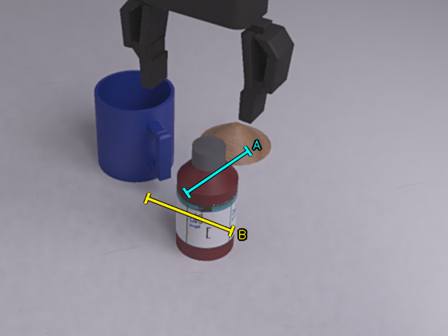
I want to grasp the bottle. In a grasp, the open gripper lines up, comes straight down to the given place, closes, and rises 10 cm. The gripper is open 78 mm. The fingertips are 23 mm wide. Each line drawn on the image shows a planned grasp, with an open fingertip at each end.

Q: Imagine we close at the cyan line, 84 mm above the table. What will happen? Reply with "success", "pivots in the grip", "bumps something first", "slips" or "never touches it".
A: success
